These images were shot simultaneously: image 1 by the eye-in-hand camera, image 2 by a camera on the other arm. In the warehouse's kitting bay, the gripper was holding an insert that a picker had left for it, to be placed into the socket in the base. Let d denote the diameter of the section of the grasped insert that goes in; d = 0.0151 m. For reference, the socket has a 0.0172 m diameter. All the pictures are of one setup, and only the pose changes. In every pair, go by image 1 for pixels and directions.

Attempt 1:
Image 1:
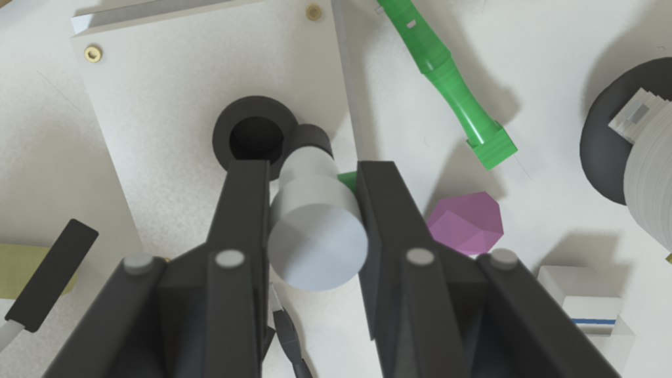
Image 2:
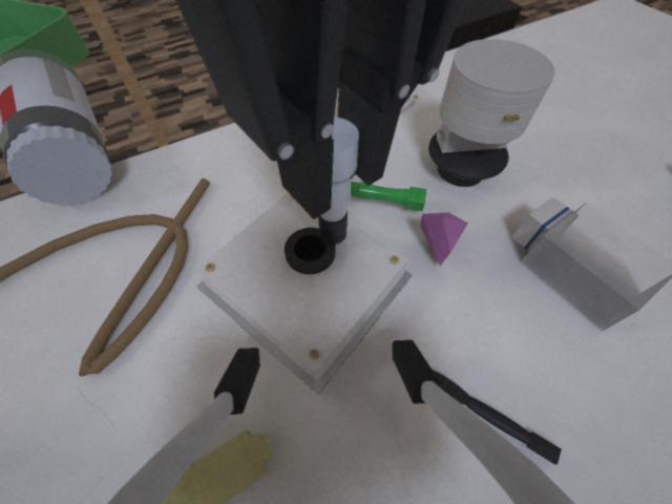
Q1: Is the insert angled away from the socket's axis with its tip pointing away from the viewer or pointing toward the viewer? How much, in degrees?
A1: 0°
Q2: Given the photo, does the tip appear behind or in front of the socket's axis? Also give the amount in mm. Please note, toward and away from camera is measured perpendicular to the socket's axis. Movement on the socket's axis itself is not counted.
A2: Behind, 0.8 mm
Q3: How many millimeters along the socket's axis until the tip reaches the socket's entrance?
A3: 0.2 mm

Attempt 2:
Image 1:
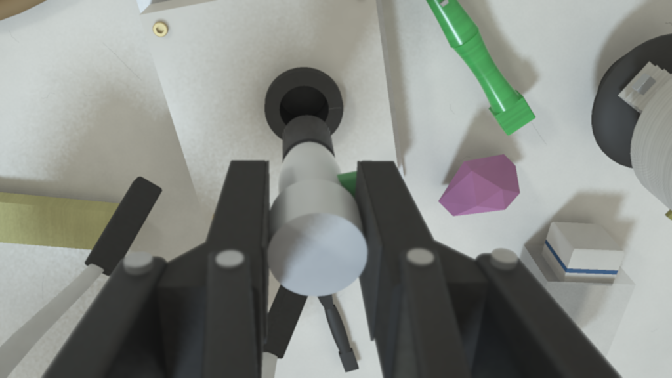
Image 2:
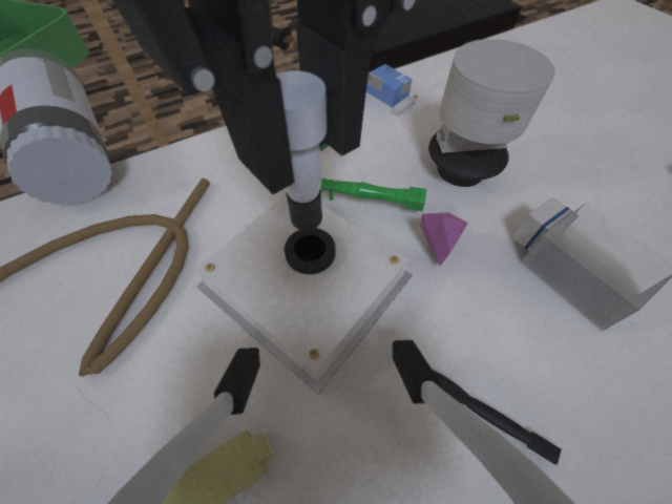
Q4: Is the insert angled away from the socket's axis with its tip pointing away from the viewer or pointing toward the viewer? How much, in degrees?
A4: 0°
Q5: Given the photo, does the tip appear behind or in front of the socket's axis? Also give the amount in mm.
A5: 0.0 mm
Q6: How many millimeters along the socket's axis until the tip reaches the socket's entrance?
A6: 24.6 mm
